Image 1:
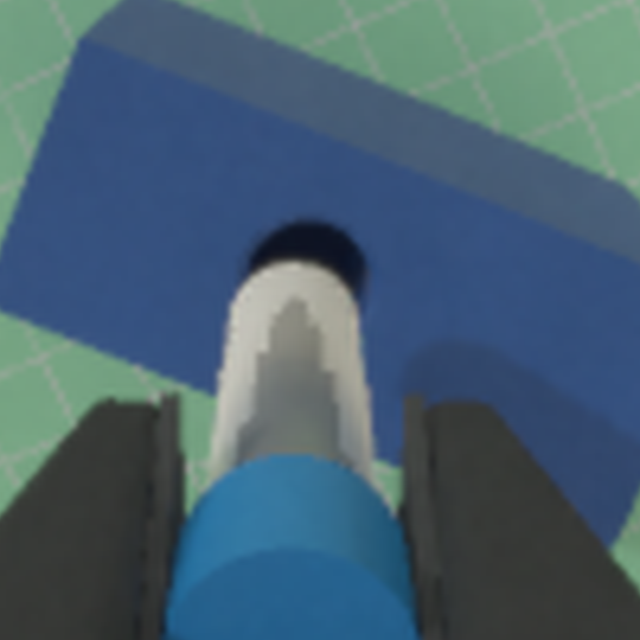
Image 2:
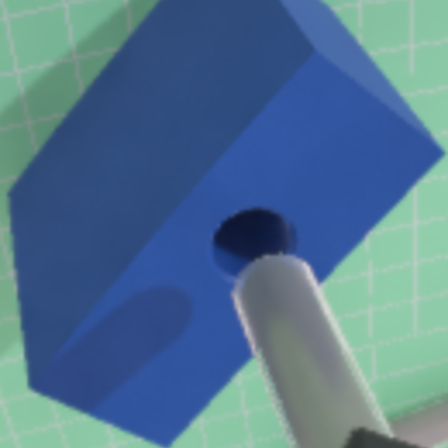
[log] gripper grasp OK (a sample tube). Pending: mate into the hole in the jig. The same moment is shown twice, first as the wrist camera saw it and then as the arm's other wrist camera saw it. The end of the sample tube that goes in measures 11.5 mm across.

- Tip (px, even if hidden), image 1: (293, 323)
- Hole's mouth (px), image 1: (308, 284)
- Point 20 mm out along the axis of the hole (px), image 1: (309, 342)
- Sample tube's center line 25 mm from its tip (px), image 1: (292, 411)
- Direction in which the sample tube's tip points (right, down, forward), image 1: [0.00, -0.24, 0.97]
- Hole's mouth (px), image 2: (252, 247)
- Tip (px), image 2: (272, 285)
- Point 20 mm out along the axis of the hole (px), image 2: (287, 328)
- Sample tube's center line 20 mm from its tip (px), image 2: (312, 377)
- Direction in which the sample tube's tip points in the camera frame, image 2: [-0.33, -0.65, 0.68]
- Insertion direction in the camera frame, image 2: [-0.33, -0.65, 0.68]
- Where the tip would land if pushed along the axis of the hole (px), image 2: (251, 238)
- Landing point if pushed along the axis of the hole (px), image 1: (294, 290)
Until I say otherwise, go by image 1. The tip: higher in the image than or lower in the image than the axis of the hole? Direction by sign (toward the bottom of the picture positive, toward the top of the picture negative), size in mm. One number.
0.6
